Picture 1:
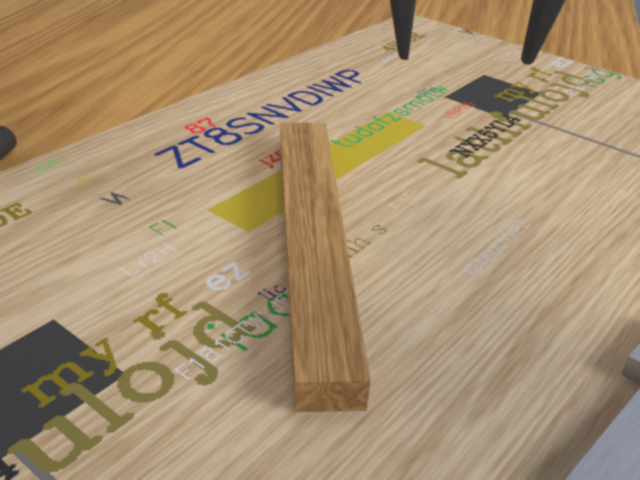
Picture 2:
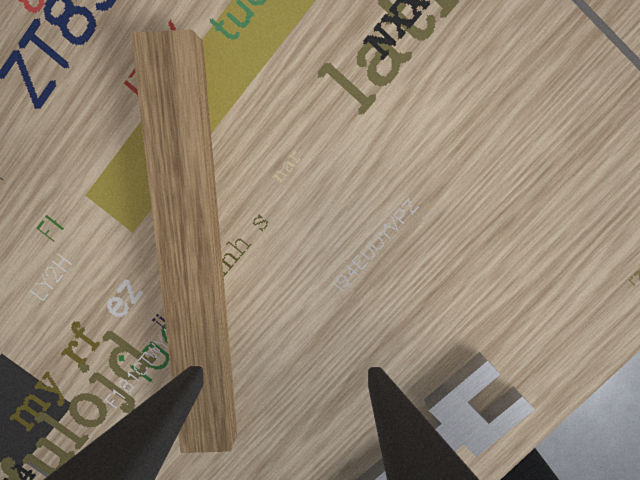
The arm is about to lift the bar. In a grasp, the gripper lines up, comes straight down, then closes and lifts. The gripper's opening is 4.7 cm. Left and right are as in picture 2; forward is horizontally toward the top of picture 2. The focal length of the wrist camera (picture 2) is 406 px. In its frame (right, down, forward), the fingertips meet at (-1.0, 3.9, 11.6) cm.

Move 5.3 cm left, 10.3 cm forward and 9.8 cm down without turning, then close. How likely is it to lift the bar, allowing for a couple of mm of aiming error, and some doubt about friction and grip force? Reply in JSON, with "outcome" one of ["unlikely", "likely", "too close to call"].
{"outcome": "too close to call"}

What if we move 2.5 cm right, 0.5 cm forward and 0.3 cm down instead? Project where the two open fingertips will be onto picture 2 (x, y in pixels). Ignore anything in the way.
(291, 356) and (453, 357)

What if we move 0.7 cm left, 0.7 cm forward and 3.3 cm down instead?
(208, 311) and (338, 312)

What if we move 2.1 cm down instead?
(221, 343) and (360, 344)
